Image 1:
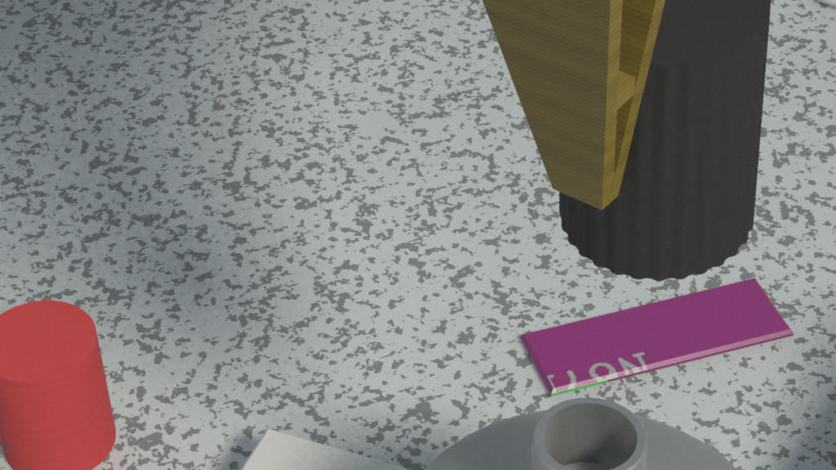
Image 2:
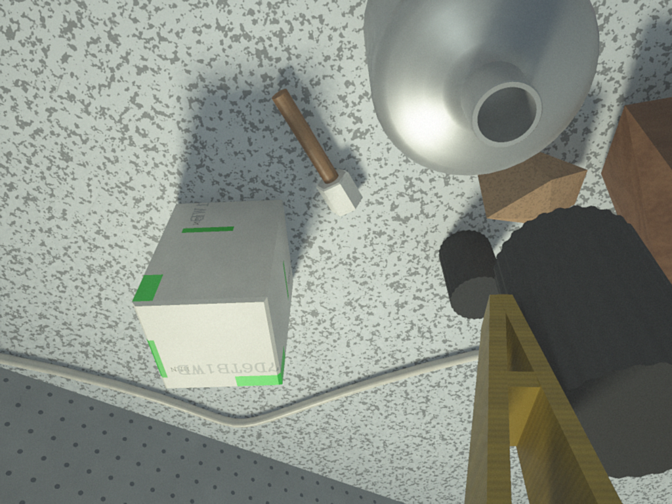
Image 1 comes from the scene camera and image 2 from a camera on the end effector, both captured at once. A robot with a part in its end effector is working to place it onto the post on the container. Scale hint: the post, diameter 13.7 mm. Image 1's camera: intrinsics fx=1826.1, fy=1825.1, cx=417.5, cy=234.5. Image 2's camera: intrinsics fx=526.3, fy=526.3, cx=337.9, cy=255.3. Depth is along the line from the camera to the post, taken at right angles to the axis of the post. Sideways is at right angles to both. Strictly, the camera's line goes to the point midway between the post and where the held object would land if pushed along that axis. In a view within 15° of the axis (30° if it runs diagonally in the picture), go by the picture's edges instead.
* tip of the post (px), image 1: (589,437)
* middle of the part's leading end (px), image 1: (656,213)
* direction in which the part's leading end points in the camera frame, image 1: [0.07, 0.73, 0.68]
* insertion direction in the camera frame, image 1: [0.03, 0.76, 0.65]
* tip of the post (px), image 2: (506,115)
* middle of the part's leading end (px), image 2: (564,263)
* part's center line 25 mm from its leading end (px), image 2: (630,409)
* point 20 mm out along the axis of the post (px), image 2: (537,165)
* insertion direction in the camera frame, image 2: [0.00, -0.61, 0.79]
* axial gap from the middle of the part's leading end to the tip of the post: 37.5 mm
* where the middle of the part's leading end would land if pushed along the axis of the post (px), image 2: (501,146)
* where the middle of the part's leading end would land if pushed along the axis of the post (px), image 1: (638,459)
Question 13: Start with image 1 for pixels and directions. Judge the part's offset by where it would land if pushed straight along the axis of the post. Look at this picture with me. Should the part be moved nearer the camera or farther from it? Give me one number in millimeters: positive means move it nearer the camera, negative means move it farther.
-3.0 mm
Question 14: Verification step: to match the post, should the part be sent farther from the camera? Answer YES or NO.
YES
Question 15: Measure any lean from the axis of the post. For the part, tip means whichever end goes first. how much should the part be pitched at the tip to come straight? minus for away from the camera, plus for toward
+3°
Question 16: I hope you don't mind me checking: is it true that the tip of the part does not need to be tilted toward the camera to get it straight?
No
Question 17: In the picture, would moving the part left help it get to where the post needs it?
Yes
